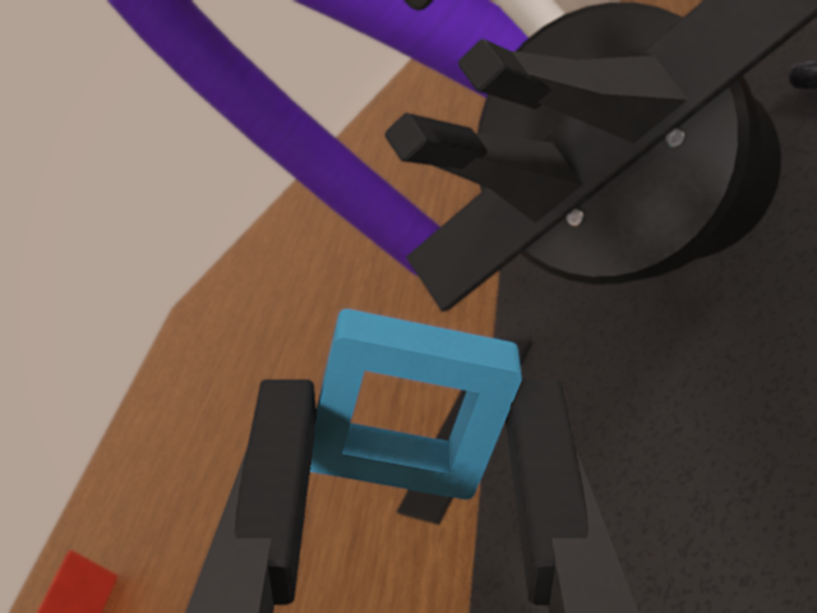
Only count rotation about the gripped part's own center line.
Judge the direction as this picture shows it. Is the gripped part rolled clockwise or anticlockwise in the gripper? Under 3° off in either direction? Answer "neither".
Clockwise
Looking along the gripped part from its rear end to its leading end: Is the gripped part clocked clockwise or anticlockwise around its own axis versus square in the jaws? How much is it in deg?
13° clockwise
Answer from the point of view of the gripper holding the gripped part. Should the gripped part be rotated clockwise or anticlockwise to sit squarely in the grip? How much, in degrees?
13° anticlockwise
